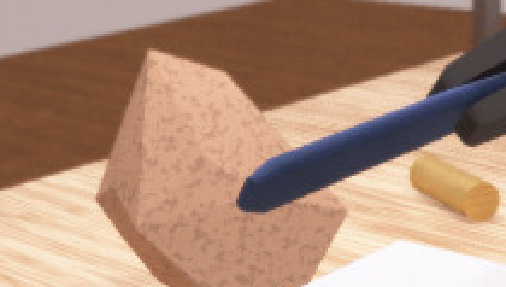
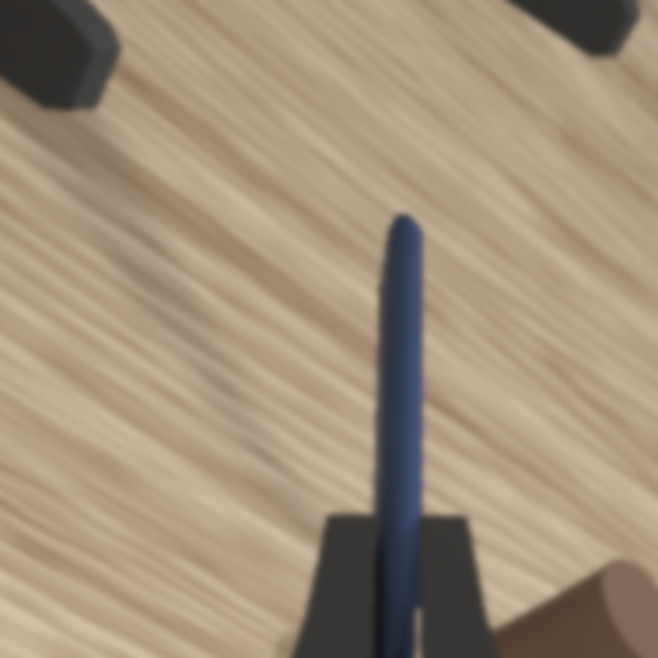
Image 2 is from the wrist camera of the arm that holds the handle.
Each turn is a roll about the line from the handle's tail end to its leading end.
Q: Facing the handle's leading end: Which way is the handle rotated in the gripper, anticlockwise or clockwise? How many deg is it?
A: anticlockwise, 7°
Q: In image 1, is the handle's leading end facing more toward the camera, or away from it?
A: toward
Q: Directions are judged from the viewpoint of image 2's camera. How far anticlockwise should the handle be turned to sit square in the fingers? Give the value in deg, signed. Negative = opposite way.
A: +7
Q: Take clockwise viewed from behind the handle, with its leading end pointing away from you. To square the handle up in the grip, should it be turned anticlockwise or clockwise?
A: anticlockwise
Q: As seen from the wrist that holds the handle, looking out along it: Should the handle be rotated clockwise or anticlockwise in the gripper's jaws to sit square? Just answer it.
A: anticlockwise
